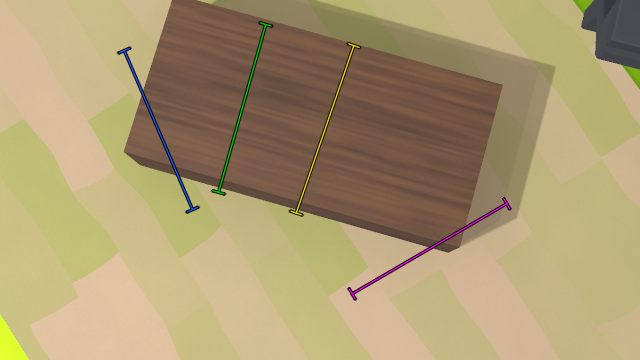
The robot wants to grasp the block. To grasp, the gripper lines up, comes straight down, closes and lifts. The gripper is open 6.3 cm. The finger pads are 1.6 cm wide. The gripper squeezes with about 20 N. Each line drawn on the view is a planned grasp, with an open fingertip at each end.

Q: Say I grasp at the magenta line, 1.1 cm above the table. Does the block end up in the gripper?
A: No
